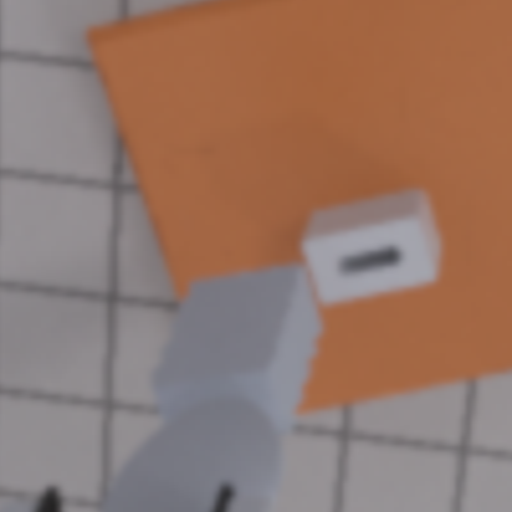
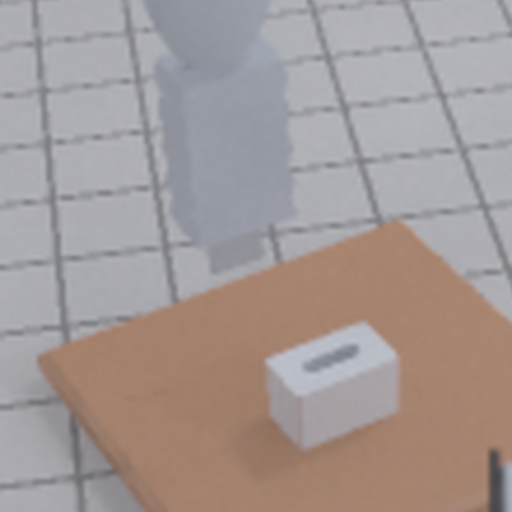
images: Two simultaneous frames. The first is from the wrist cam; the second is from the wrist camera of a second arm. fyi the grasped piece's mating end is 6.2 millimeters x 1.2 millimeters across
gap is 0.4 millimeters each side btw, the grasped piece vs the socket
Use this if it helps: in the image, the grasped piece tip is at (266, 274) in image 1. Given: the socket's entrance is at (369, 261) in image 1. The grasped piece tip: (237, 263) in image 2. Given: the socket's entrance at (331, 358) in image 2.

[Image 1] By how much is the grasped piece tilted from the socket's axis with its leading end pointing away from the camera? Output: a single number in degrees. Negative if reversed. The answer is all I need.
-2
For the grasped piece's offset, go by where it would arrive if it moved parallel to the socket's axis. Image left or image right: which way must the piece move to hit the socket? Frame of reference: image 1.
Image right
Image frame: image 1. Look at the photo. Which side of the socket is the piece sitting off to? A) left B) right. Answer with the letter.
A
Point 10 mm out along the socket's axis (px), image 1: (358, 305)
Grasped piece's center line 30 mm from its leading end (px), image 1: (209, 440)
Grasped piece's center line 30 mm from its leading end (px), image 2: (215, 17)
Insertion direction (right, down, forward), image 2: [0.07, 0.81, 0.59]
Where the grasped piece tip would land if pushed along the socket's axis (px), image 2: (244, 351)
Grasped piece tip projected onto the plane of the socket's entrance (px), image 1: (283, 223)
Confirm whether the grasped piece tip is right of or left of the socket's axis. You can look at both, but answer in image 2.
Left
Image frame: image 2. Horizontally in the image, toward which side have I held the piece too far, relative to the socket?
The left.
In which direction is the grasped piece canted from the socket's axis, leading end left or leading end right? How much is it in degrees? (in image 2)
0 degrees
